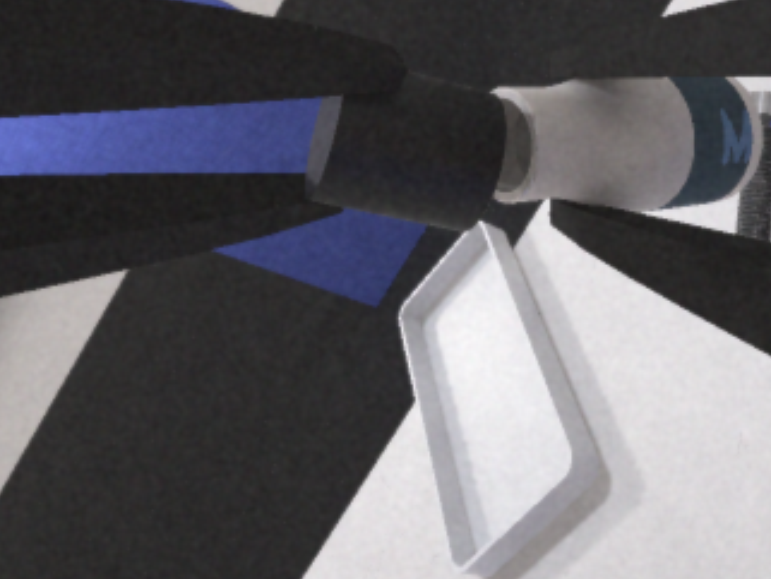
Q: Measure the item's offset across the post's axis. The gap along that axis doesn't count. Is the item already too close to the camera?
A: Yes
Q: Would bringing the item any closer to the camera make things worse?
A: Yes
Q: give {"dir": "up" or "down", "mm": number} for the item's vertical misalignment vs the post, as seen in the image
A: {"dir": "down", "mm": 3.1}
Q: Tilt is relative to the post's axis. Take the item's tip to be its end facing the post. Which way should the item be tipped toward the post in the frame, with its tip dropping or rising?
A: rising
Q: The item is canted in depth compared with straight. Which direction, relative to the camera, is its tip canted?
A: Toward the camera
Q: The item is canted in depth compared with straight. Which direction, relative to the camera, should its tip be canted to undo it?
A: Away from the camera
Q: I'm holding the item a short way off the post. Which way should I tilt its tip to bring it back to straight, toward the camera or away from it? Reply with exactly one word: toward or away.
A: away
